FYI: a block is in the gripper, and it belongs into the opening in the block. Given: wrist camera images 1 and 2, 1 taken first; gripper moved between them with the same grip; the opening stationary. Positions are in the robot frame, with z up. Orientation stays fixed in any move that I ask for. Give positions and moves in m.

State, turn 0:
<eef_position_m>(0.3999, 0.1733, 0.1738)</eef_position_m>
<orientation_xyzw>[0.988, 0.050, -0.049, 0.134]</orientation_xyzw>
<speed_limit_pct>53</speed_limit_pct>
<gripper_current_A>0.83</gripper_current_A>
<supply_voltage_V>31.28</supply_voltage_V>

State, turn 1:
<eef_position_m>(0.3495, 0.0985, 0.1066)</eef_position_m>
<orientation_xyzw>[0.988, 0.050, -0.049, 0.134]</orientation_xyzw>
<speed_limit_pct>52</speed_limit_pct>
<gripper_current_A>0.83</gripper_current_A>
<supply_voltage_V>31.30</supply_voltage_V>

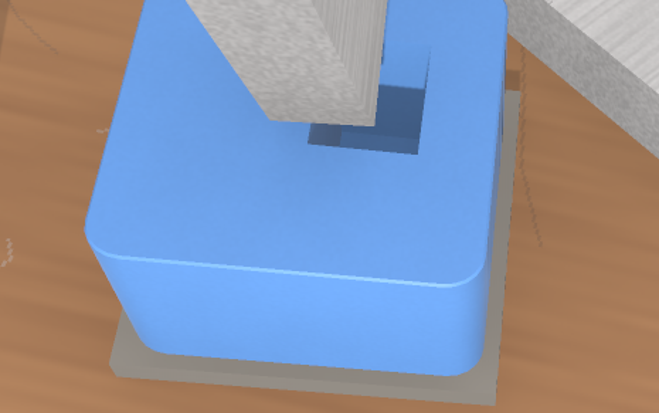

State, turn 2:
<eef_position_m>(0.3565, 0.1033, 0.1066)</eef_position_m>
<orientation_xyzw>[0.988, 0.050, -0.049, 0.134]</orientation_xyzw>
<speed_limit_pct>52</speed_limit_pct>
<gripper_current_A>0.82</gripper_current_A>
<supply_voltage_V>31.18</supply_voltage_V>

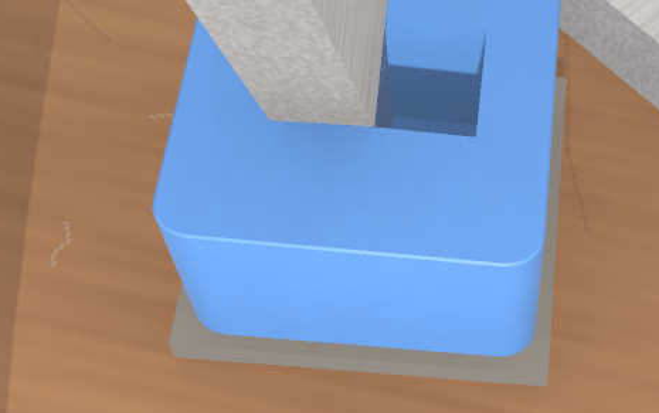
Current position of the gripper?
(0.3565, 0.1033, 0.1066)
